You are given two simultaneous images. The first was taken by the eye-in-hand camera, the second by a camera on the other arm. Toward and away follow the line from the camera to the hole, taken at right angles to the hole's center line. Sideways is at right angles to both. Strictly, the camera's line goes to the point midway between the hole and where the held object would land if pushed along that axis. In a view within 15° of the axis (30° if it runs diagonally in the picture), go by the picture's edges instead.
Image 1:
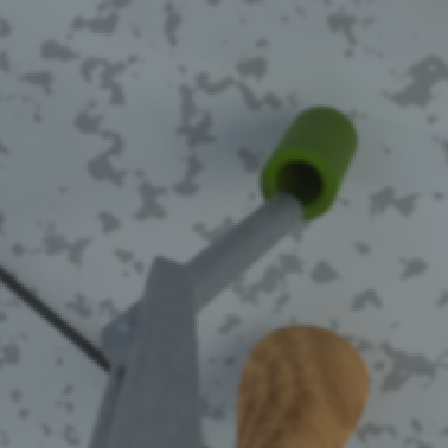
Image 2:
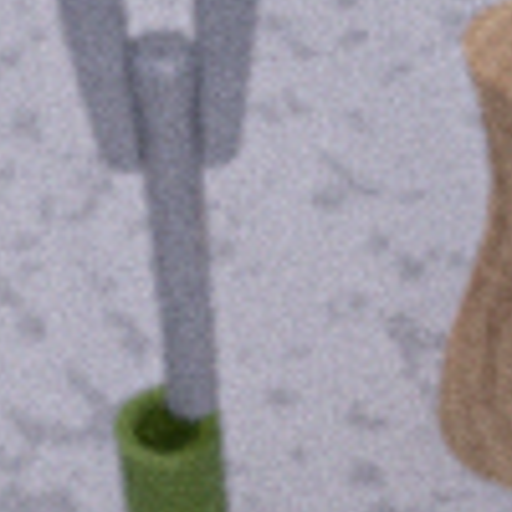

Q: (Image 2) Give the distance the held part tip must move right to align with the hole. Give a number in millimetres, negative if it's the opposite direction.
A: -4.1
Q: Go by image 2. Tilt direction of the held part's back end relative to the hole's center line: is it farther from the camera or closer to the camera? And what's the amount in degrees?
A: 10° closer
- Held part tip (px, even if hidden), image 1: (285, 210)
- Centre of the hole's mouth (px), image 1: (298, 185)
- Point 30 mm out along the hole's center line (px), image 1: (268, 239)
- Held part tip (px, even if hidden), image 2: (193, 398)
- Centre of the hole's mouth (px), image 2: (167, 424)
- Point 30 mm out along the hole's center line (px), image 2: (151, 275)
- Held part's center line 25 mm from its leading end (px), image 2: (184, 296)
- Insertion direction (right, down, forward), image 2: [0.08, 0.80, 0.59]
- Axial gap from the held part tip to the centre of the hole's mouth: 4.9 mm
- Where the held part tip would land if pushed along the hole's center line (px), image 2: (195, 421)
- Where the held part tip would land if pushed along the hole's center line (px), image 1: (290, 202)
